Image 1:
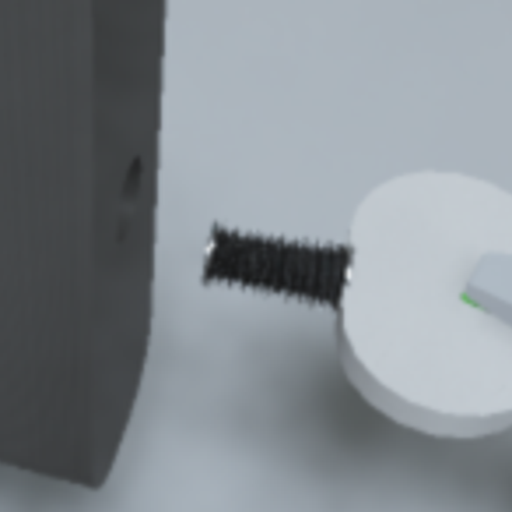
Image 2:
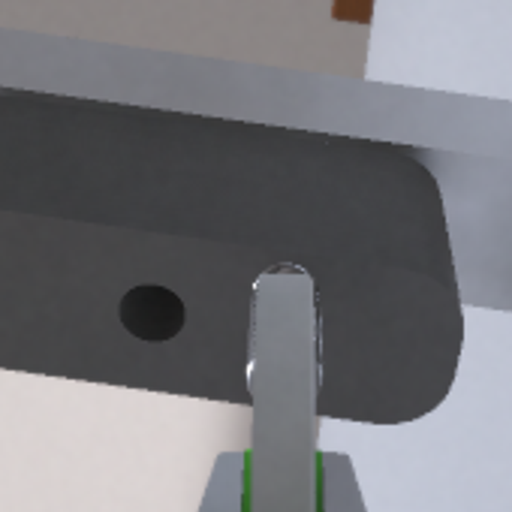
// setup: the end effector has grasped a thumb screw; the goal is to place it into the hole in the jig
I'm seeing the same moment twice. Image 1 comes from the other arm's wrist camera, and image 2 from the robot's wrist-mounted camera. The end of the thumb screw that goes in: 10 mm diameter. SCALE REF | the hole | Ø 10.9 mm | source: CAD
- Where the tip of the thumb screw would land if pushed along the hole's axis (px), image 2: (289, 260)

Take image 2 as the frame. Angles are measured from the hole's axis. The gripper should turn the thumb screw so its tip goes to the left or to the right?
So the tip goes to the right.

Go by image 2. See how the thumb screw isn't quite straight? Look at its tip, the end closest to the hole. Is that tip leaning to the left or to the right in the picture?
Left
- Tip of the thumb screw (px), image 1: (207, 252)
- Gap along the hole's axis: 8 mm
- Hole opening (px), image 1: (129, 199)
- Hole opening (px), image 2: (152, 313)
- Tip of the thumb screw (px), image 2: (285, 292)
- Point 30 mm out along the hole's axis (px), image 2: (102, 466)
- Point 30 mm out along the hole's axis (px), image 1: (373, 251)
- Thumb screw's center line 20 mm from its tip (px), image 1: (350, 279)

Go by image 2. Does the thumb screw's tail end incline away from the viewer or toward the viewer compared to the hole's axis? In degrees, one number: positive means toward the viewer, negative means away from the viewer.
+6

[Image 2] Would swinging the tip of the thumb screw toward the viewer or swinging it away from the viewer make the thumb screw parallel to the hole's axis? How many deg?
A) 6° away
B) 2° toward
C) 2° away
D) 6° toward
D

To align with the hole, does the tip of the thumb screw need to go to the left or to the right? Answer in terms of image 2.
Left
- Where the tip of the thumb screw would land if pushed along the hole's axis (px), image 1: (152, 240)

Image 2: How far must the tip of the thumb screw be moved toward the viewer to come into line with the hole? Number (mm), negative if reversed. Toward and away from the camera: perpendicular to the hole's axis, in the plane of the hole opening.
-15

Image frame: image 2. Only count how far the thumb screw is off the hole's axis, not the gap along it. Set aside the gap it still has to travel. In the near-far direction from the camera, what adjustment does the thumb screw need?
Move it farther from the camera.
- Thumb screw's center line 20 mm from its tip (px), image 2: (284, 381)
